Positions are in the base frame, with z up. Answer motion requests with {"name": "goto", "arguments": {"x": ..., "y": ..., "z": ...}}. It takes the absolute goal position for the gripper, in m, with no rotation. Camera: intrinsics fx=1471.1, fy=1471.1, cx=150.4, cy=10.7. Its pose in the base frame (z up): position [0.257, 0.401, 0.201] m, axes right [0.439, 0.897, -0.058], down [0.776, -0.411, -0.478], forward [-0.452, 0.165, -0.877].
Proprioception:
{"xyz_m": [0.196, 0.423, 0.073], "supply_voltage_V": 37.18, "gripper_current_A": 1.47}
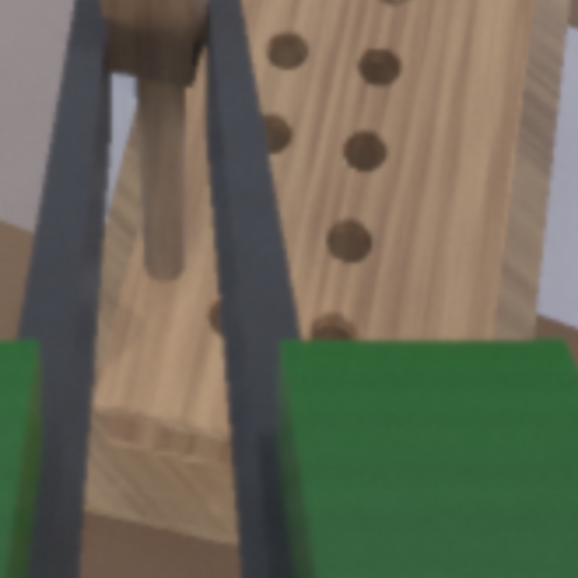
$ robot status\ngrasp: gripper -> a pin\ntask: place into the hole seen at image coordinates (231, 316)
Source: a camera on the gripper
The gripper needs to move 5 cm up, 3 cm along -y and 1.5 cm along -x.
{"name": "goto", "arguments": {"x": 0.181, "y": 0.393, "z": 0.123}}
